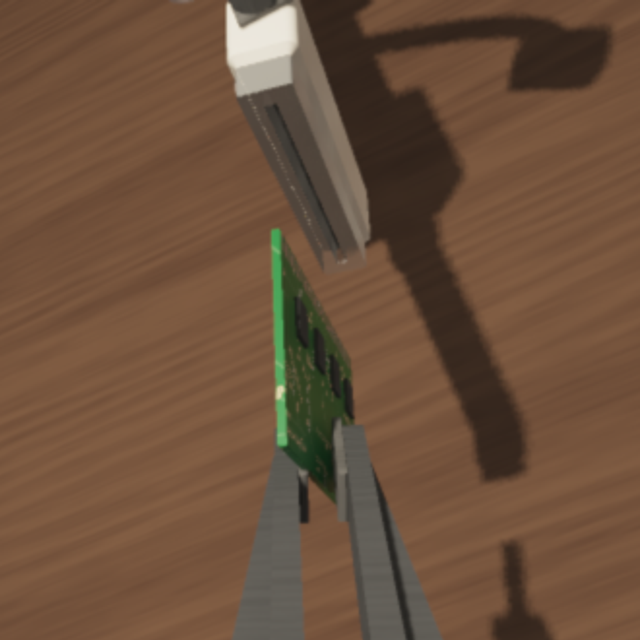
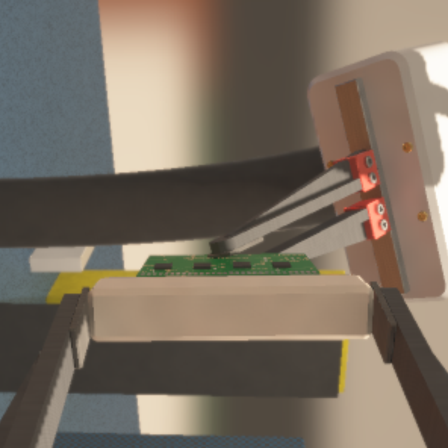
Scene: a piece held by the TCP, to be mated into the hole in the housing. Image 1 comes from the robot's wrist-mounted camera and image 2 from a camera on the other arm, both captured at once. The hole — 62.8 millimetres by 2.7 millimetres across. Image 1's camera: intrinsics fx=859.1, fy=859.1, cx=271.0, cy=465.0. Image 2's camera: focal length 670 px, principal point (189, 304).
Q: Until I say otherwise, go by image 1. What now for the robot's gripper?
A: It's lined up and straight, so push it straight in.
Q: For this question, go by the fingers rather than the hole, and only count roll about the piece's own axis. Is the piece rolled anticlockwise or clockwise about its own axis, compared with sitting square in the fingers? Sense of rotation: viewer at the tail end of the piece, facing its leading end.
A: Anticlockwise
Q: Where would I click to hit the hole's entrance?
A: (311, 195)
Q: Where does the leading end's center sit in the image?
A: (317, 303)
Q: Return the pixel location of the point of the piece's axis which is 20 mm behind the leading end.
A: (320, 387)
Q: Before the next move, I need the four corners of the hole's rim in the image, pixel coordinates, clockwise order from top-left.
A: (263, 106), (276, 103), (347, 261), (337, 263)
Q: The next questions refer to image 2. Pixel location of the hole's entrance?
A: (228, 295)
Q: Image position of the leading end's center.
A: (227, 276)
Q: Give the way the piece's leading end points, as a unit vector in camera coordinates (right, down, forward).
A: [-0.04, 0.23, -0.97]
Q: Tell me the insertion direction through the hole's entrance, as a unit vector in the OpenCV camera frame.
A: [-0.04, 0.24, -0.97]
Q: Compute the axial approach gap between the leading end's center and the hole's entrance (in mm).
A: 27.8
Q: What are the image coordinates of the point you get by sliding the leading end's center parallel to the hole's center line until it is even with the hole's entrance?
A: (229, 294)
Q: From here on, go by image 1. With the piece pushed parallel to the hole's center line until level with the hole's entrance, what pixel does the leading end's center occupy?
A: (311, 194)
